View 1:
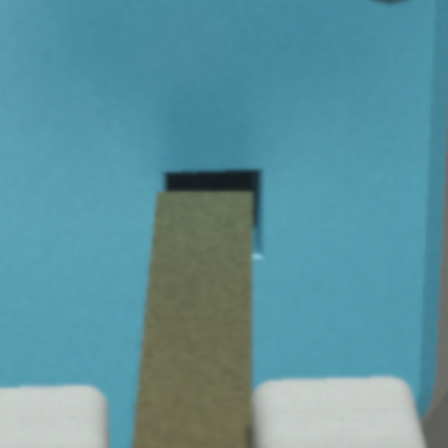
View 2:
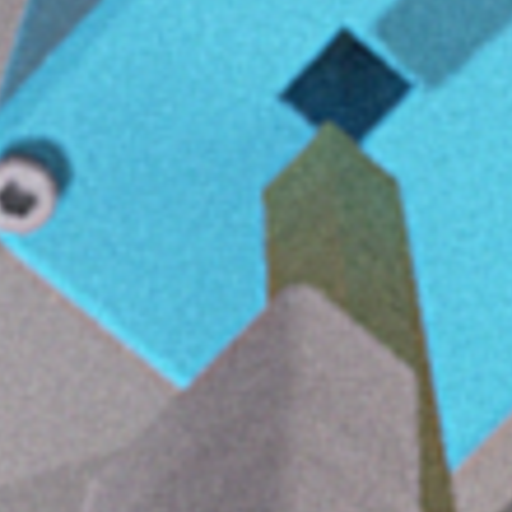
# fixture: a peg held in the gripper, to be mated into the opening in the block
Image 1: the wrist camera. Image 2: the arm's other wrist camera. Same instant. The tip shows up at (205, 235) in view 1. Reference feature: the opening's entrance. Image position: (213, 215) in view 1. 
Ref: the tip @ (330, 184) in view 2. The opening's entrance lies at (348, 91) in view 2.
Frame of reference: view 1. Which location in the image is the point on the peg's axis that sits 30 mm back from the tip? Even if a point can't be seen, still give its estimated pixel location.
(196, 420)

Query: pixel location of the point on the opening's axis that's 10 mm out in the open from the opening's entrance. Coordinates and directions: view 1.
(218, 271)

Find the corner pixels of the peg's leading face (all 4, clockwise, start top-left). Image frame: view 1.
(156, 192), (253, 192), (253, 277), (158, 277)

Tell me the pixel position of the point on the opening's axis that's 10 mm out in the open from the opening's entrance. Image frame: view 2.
(353, 138)

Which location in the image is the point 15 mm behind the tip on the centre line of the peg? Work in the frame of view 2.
(341, 283)

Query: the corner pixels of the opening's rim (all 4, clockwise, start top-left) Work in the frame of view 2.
(345, 25), (417, 87), (351, 156), (278, 95)

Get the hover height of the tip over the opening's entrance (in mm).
10.8 mm

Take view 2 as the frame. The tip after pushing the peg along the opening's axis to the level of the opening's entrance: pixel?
(326, 131)

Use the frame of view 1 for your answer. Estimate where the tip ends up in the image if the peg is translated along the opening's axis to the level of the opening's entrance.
(200, 177)

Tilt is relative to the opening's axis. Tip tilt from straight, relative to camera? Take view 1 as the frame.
2° away from the camera.

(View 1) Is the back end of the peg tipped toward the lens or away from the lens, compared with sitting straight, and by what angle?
Toward the lens, 2°

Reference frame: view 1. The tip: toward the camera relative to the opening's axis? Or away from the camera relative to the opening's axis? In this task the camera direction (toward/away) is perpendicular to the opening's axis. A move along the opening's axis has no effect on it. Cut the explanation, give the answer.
Toward
